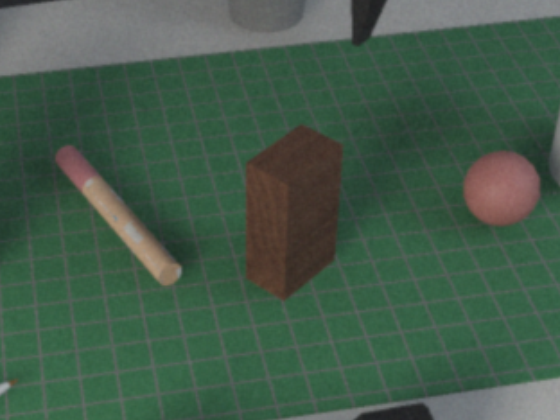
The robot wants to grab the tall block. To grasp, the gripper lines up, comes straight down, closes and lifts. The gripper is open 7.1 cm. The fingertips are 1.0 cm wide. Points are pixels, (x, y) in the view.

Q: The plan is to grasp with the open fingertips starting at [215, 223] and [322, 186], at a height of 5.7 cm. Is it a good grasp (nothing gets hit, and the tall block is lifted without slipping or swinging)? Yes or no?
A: No
